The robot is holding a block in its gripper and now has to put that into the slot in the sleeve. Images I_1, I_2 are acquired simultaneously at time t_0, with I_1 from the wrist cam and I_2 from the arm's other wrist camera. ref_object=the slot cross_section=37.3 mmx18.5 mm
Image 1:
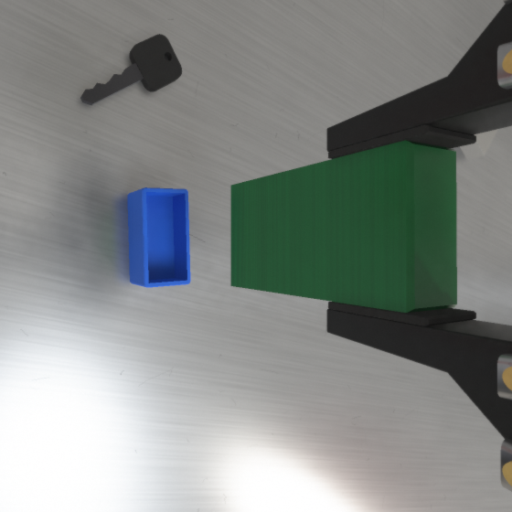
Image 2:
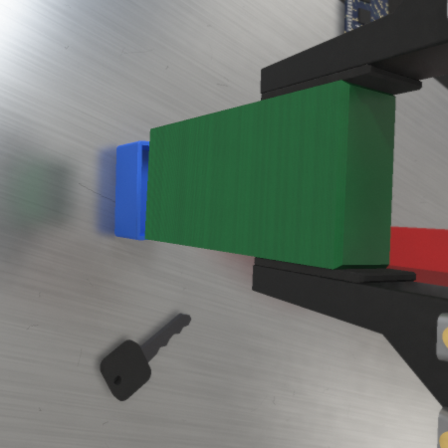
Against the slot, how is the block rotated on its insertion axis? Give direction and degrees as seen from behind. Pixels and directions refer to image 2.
Clockwise 1.7°
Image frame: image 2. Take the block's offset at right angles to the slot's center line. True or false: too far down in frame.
False
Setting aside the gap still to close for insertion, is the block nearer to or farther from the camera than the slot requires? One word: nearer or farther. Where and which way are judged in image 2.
nearer
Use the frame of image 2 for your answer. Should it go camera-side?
No.
